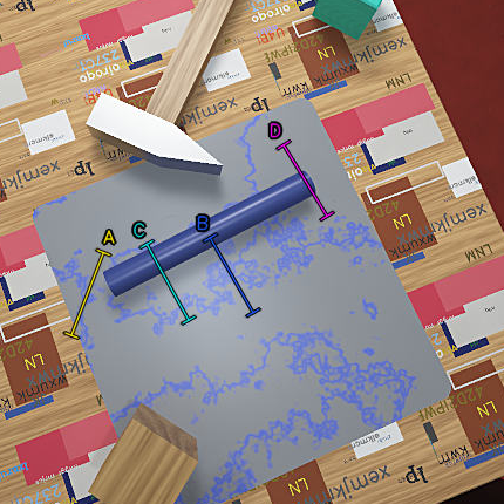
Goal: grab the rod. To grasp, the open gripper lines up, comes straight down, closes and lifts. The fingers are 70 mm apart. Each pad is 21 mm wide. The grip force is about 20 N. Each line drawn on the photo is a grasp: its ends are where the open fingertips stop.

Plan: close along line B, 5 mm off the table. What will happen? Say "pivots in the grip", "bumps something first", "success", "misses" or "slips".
bumps something first
